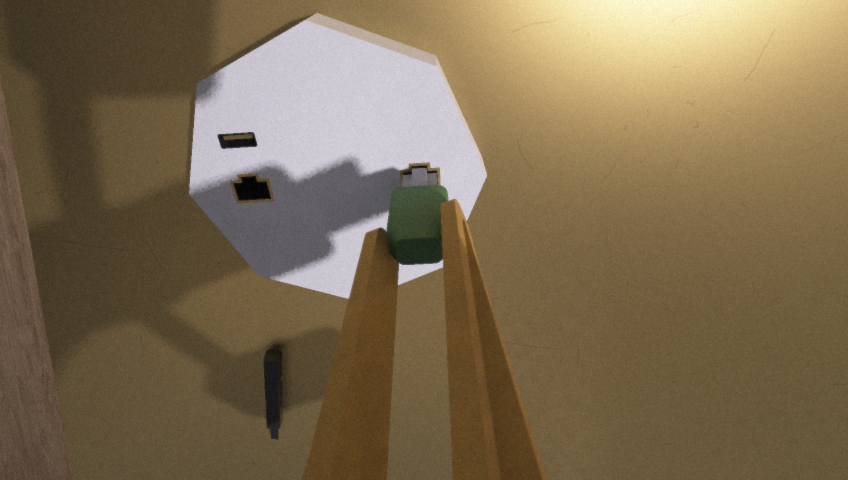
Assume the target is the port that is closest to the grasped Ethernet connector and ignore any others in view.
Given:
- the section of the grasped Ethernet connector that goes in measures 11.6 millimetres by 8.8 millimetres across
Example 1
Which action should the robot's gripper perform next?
It's lined up and straight, so push it straight in.

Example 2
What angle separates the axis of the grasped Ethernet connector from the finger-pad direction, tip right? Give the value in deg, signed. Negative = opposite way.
0.1
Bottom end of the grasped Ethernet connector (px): (420, 182)
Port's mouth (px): (420, 180)
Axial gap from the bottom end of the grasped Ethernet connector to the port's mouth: 1.8 mm
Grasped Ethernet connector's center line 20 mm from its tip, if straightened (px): (420, 209)
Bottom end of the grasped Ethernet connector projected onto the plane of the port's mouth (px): (420, 180)
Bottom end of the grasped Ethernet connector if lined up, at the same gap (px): (420, 182)
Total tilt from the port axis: 0.1°
